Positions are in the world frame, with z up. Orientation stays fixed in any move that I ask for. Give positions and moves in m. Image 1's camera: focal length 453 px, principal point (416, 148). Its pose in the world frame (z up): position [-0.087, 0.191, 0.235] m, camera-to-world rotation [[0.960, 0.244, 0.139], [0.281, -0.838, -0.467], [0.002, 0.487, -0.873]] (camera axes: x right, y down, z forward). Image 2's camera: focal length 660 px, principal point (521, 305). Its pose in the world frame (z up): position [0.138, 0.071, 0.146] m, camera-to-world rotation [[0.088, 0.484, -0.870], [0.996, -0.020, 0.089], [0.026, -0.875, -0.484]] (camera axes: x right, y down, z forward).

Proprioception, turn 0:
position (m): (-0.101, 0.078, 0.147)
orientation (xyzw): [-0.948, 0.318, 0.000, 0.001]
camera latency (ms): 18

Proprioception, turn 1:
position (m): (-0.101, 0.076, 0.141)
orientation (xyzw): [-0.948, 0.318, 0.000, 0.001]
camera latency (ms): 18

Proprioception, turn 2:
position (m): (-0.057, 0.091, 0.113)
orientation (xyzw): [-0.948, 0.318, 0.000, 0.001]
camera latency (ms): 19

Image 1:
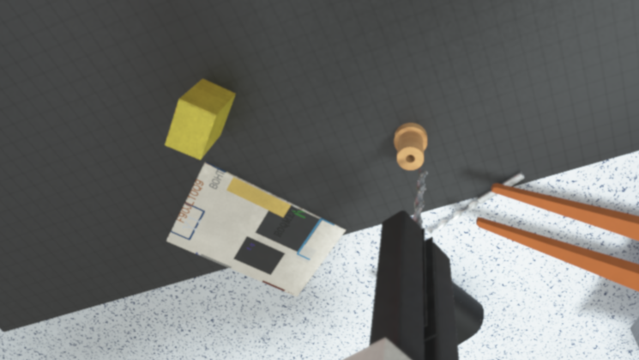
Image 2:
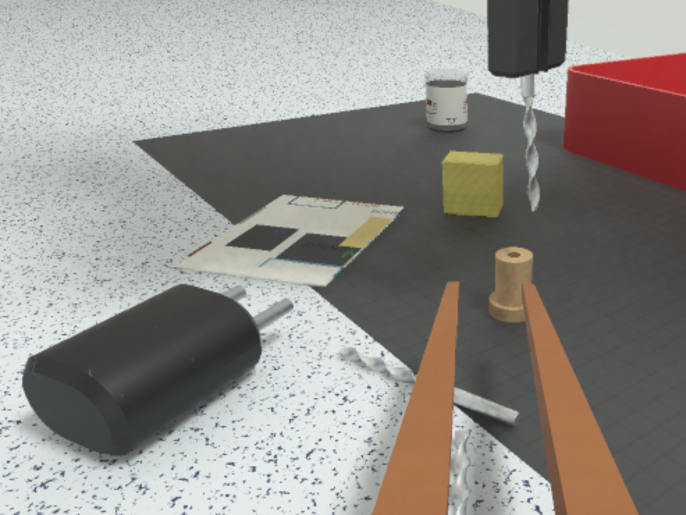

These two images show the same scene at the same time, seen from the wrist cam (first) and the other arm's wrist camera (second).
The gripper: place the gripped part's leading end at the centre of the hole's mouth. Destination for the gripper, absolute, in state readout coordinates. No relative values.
(-0.061, 0.085, 0.095)
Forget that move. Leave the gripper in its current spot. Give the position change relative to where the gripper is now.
(0.000, 0.000, 0.000)
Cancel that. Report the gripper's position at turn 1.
(-0.101, 0.076, 0.141)
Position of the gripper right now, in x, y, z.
(-0.057, 0.091, 0.113)
